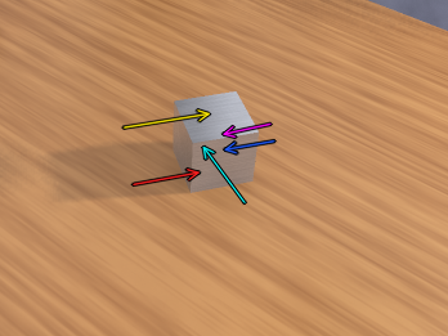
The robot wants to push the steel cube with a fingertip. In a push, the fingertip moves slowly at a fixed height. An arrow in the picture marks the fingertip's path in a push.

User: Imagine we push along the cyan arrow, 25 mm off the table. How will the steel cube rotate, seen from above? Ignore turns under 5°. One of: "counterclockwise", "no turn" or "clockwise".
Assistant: clockwise
